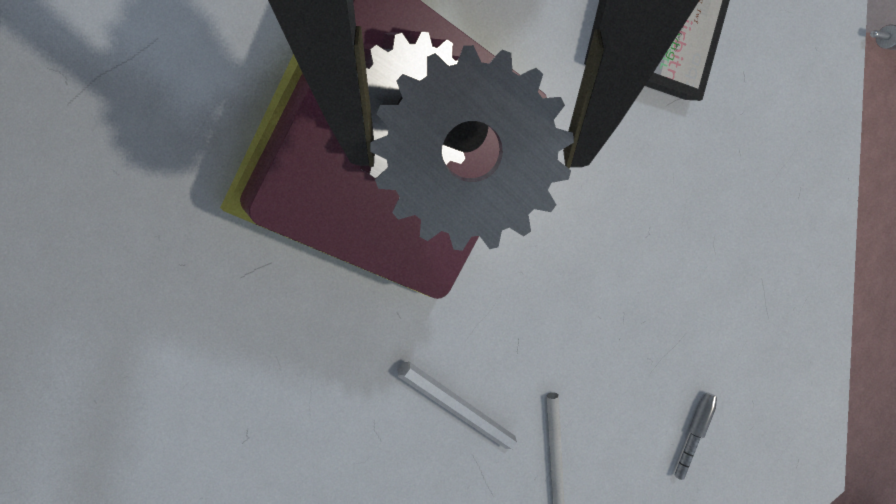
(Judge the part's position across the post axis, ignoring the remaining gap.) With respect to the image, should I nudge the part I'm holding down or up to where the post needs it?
up
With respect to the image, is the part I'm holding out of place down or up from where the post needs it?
down
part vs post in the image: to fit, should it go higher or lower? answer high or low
high
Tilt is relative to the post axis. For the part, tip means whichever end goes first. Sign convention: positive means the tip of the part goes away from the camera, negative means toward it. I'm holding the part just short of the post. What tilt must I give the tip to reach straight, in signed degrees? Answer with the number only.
-28
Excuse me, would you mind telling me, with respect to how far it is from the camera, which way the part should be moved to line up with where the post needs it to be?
Farther from the camera
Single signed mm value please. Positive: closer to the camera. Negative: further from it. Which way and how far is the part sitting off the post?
7
